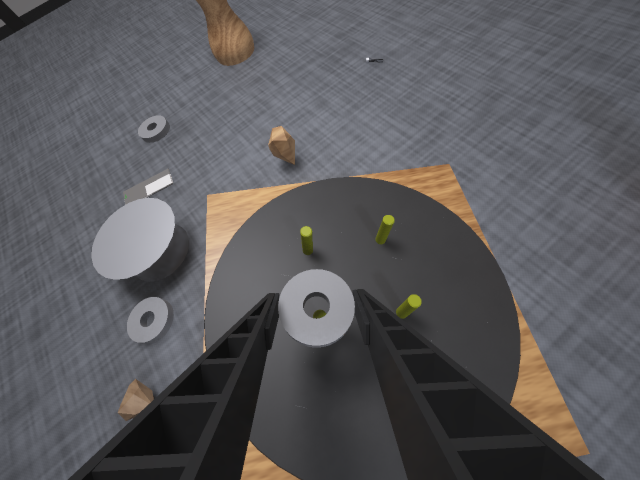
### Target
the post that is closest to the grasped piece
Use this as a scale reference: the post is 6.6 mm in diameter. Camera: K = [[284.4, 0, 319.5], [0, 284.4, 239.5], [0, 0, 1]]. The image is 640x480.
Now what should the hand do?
It's lined up and straight, so slide it straight on.
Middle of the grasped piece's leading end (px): (316, 309)
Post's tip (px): (319, 316)
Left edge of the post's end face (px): (314, 316)
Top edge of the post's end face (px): (319, 310)
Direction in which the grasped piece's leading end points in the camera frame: [0.00, 0.46, 0.89]
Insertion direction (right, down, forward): [0.00, 0.46, 0.89]
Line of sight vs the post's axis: 12 degrees
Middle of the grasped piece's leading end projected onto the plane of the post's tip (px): (316, 316)
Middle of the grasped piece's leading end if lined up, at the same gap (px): (319, 308)
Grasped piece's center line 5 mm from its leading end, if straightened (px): (316, 306)
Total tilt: 0 degrees
